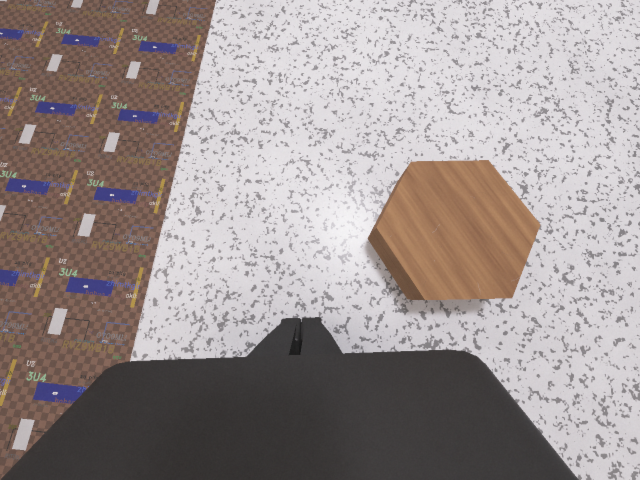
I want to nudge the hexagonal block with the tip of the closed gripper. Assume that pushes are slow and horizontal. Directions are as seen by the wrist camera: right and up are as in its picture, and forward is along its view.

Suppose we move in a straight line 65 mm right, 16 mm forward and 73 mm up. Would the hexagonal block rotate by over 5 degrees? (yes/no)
yes
